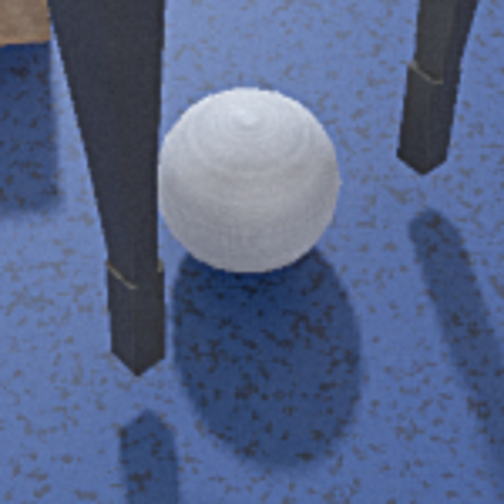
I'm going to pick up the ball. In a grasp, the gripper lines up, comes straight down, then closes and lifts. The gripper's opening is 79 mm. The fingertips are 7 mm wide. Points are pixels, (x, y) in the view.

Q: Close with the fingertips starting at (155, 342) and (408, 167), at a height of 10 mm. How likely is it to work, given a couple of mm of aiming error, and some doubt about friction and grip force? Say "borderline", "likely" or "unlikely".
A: borderline
